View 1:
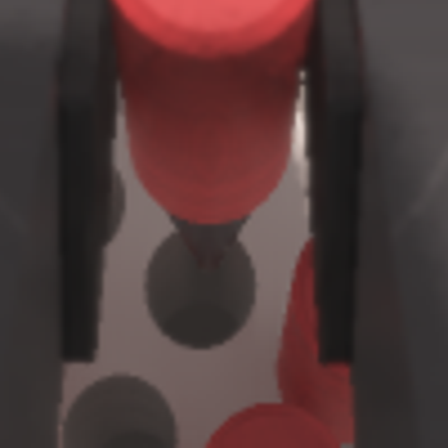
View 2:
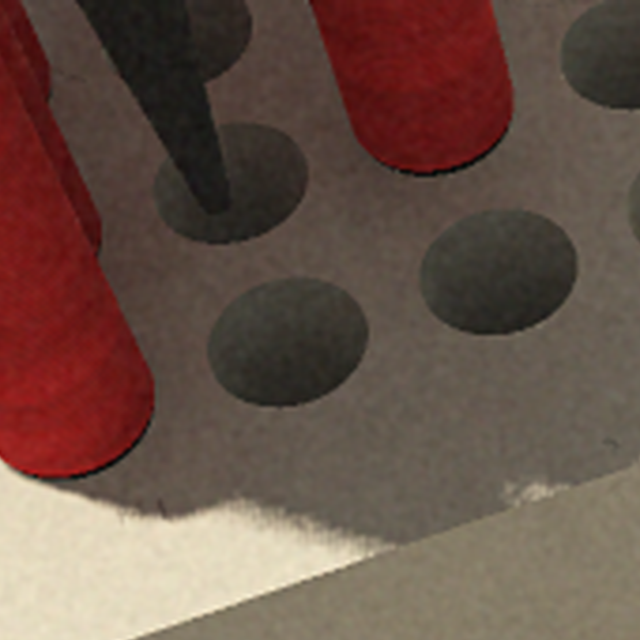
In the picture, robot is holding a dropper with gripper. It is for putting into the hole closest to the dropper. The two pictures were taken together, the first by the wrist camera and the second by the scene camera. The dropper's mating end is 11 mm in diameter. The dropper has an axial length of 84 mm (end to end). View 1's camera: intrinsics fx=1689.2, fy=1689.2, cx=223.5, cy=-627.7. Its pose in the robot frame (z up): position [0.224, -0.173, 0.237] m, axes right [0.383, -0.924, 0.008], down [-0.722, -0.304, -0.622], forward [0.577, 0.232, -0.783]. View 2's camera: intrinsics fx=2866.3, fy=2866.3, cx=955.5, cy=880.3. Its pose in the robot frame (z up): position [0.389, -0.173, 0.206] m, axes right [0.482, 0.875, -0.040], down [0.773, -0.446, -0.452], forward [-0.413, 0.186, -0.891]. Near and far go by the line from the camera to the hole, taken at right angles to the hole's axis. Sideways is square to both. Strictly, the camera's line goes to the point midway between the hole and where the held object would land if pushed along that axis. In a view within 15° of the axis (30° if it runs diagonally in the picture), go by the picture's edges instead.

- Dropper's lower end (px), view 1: (208, 258)
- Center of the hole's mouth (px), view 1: (200, 285)
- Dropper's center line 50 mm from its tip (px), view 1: (210, 109)
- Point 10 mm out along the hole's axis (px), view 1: (200, 264)
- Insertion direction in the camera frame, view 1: [-0.01, 0.62, 0.78]
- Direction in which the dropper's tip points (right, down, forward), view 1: [-0.01, 0.62, 0.78]
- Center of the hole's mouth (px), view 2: (287, 341)
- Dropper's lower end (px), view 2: (216, 201)
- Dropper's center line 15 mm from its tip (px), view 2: (149, 38)
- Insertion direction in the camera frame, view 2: [0.04, 0.45, 0.89]
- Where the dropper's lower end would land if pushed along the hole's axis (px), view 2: (275, 345)
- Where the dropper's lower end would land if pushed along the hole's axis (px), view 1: (208, 290)
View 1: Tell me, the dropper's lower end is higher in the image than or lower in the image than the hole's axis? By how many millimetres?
Lower, 0.5 mm
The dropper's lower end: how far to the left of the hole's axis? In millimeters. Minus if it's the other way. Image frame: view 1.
-0.8
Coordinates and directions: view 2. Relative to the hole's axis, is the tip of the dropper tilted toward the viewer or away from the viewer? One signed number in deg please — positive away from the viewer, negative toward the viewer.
0
